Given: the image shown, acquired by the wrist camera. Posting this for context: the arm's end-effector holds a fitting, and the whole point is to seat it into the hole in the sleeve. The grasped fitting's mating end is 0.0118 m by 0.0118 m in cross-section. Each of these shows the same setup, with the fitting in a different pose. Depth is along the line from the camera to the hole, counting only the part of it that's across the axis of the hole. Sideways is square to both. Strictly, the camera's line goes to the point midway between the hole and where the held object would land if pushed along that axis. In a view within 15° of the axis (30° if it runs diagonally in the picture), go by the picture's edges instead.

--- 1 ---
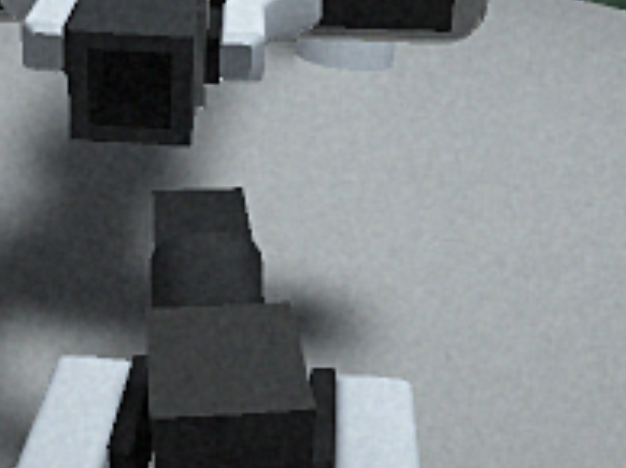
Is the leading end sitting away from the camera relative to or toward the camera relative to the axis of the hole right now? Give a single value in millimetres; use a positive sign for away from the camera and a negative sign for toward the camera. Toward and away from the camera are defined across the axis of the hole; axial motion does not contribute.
4.1
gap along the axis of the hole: 28.5 mm

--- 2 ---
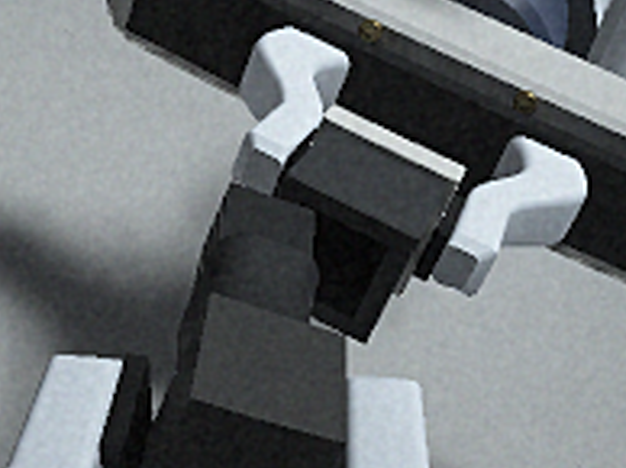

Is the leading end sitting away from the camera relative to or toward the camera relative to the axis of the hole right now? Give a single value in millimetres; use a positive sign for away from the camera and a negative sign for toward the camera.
-0.4
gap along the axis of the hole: 4.4 mm

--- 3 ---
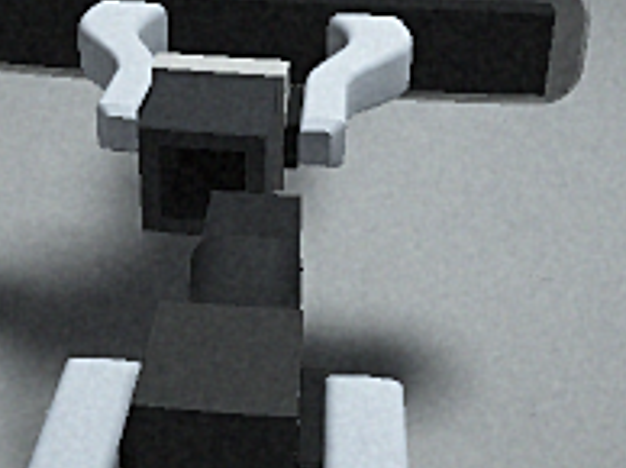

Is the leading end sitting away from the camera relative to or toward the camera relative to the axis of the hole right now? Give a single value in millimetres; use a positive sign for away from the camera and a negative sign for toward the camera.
-7.7
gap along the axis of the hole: 18.9 mm

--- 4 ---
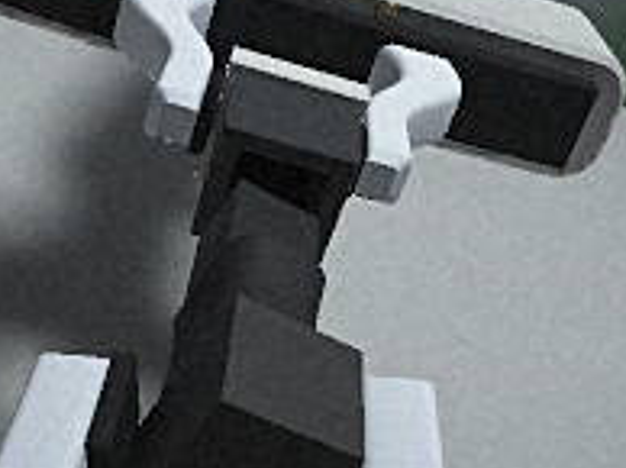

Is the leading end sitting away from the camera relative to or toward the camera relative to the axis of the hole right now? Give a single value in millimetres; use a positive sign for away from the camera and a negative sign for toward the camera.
-1.6
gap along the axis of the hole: 10.0 mm

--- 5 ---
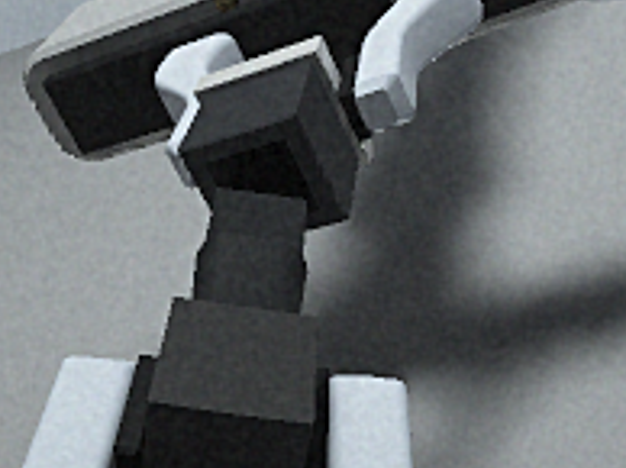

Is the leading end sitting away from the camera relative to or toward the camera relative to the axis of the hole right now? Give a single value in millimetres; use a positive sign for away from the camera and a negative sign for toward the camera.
-4.5
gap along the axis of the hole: 16.3 mm
